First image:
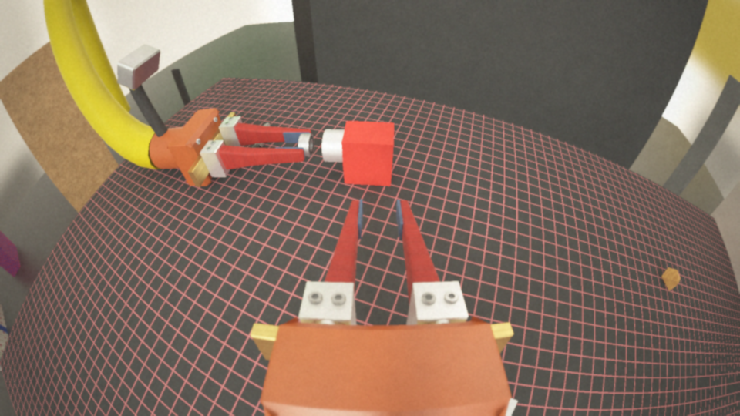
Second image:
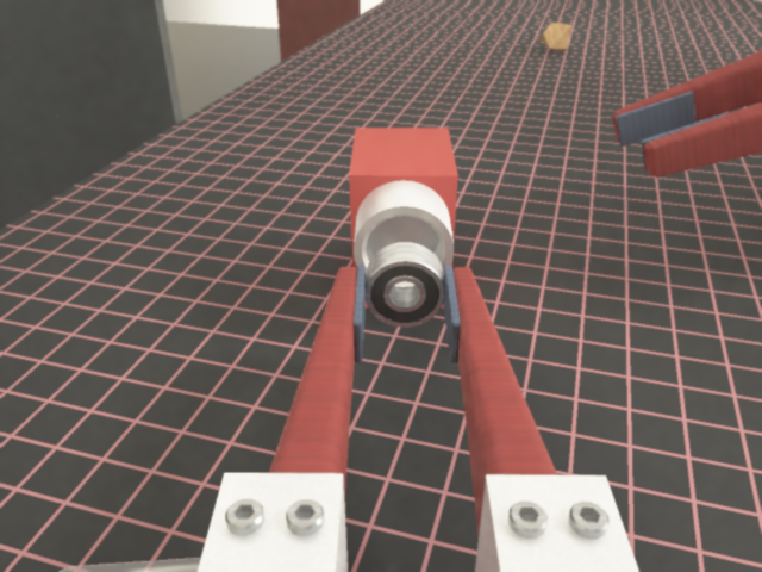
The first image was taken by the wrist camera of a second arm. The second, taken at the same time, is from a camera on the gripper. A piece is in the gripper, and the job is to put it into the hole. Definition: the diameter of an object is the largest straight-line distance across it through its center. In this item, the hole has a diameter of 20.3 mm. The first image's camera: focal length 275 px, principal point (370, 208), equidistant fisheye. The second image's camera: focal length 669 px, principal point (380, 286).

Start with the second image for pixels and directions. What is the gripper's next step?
It's lined up and straight, so push it straight in.
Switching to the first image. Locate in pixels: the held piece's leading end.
(311, 145)
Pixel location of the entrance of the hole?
(325, 145)
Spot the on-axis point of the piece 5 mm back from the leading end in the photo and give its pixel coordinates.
(305, 145)
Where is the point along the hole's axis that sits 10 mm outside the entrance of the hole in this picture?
(314, 145)
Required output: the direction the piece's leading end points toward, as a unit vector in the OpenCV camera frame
[1.00, 0.06, -0.05]
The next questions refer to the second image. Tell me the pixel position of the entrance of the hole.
(403, 251)
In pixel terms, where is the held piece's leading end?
(404, 276)
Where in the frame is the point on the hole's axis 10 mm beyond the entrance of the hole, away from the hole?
(404, 270)
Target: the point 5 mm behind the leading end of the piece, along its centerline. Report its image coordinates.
(404, 286)
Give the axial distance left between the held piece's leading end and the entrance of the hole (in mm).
12.7
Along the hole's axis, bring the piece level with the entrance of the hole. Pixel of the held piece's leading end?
(403, 251)
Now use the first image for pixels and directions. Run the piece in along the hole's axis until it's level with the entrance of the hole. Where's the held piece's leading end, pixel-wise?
(325, 145)
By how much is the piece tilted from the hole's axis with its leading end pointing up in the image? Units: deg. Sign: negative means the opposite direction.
0
